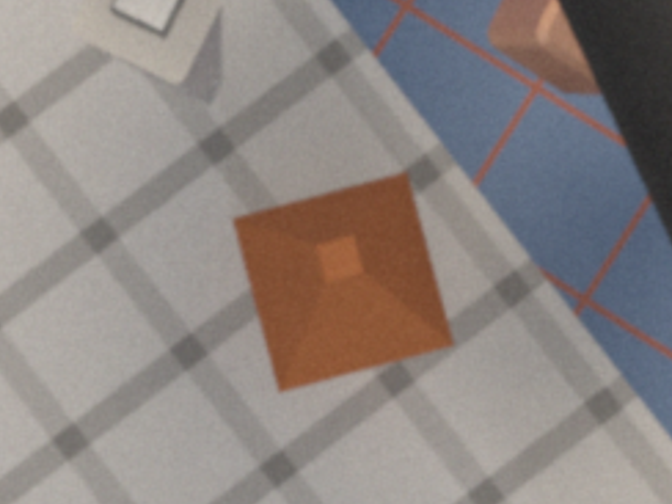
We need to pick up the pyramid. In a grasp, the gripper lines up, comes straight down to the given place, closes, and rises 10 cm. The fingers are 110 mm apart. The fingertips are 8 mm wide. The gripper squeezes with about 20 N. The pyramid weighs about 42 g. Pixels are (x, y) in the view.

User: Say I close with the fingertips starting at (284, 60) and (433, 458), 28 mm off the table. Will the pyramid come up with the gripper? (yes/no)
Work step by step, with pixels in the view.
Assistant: Way in: clear.
The fingers overlap it by 19 mm from their tips.
Width at the pads: 25 mm
Once gripped, the pads press on it about 25° from head-on.
Weight: about 42 g
Center of mass: (342, 275), 5 mm horizontally from the middle of where it's gripped
The pads can hold that.
Answer: yes
